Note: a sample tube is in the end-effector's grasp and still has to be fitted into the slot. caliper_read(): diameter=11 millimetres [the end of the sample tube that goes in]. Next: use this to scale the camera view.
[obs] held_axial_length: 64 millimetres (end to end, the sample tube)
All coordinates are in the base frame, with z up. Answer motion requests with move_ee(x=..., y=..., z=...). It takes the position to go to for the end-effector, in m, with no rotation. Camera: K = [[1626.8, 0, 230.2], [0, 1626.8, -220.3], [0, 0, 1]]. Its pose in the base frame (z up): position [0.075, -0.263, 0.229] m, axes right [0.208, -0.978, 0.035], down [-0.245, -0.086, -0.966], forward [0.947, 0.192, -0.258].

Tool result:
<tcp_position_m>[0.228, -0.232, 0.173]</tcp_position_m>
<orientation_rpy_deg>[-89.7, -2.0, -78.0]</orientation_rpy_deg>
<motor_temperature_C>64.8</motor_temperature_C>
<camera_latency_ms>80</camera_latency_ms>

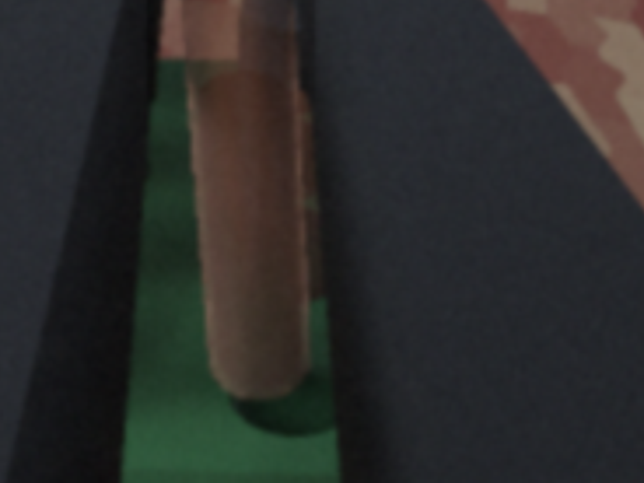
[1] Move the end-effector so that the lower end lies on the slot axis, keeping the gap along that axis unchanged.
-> move_ee(x=0.227, y=-0.236, z=0.173)
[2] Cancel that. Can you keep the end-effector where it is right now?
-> move_ee(x=0.228, y=-0.232, z=0.173)
